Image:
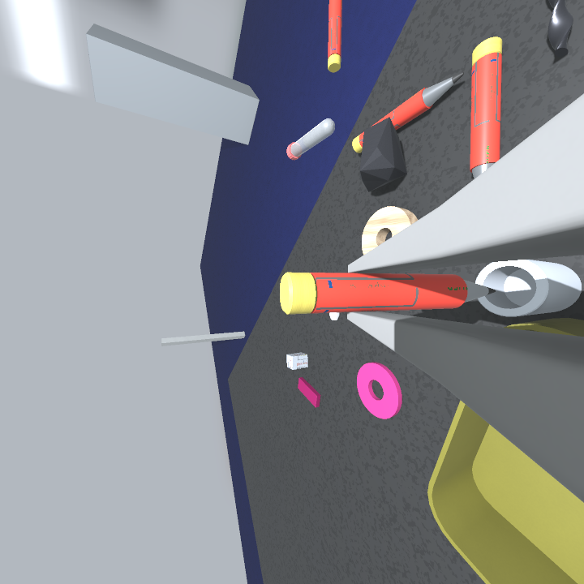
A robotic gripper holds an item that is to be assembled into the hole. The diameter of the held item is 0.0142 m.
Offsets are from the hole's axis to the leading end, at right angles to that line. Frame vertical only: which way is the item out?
Toward the bottom

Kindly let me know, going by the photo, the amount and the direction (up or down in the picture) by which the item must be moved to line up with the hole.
Up, 1.5 mm

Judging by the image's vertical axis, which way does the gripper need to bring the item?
Up

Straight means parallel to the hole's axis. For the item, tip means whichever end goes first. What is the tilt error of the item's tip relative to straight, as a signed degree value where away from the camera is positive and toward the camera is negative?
-12°

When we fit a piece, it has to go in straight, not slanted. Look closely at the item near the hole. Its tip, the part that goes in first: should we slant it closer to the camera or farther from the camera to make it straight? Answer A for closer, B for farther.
B

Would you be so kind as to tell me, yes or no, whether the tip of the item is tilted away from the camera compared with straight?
No

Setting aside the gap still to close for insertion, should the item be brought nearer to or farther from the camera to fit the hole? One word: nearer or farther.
nearer
